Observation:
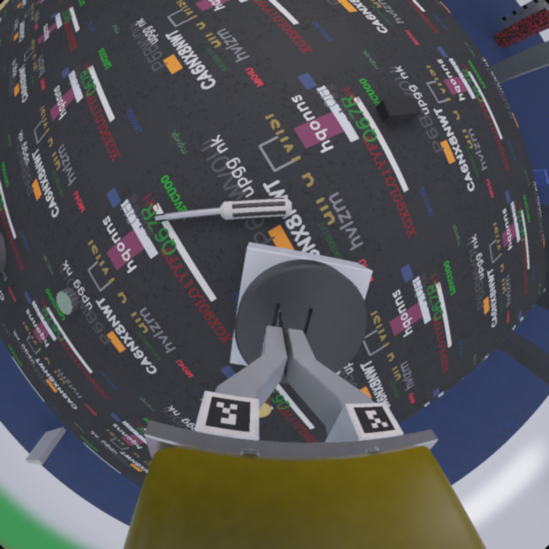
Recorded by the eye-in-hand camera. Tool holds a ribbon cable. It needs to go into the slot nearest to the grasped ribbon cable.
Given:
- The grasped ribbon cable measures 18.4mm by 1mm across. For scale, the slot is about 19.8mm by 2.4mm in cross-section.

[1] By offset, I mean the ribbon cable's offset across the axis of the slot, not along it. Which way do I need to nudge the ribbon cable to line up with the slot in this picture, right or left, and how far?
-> Left, 2 mm
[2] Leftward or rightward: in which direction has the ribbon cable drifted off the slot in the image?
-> Rightward
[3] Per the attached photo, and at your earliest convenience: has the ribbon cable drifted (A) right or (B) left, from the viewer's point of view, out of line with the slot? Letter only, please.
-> A
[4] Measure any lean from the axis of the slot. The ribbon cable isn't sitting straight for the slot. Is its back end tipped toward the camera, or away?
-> Toward
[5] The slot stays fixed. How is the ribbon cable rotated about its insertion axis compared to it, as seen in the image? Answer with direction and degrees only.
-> counterclockwise 9 degrees
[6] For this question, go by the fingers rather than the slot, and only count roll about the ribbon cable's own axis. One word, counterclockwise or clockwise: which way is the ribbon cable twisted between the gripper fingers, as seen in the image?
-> counterclockwise
